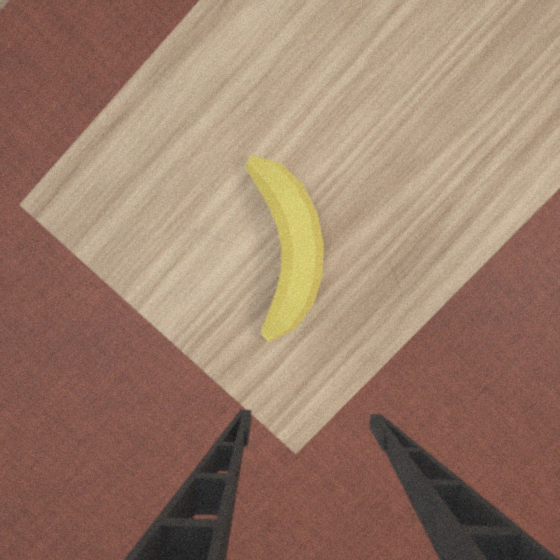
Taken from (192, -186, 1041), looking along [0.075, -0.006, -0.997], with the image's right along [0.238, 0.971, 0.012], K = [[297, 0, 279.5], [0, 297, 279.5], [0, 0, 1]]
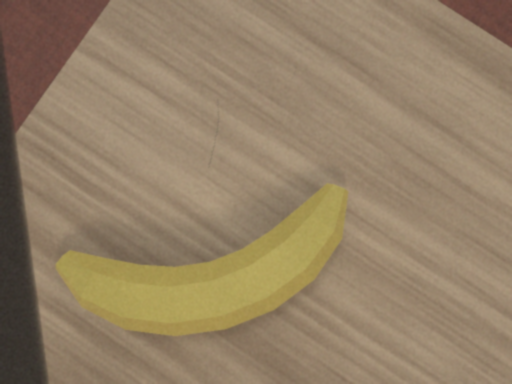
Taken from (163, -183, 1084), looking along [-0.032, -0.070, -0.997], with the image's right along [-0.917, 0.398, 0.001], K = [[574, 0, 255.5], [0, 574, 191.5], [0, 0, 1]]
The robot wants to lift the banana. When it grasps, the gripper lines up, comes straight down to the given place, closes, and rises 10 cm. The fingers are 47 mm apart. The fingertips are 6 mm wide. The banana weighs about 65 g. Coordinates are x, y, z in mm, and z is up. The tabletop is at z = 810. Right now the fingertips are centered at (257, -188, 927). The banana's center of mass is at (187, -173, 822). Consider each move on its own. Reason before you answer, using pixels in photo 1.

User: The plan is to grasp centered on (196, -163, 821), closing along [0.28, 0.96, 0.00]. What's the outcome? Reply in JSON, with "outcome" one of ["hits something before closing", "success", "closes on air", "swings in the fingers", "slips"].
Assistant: Open fingertips: (276, 253) and (339, 256)
Their height above the table: 11 mm
Way in: clear.
The fingers overlap it by 16 mm from their tips.
Width at the pads: 29 mm
Once gripped, the pads press on it head-on.
Weight: about 65 g
Center of mass: (291, 247), 10 mm horizontally from the middle of where it's gripped
The pads can hold that.
Answer: {"outcome": "success"}

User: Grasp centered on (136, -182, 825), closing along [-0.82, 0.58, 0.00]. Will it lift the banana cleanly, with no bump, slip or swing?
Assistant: Open fingertips: (250, 210) and (274, 147)
Their height above the table: 15 mm
Way in: clear.
The fingers overlap it by 6 mm from their tips.
They meet a corner or a slope.
That's too steep for friction to hold.
Answer: No

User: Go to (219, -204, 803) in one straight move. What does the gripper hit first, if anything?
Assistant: Path of the gripper's tip: (310, 418) to (261, 296)
Height above the table: 117 mm to -7 mm
After 100 mm, a finger hits the banana at (302, 310).
Answer: The banana
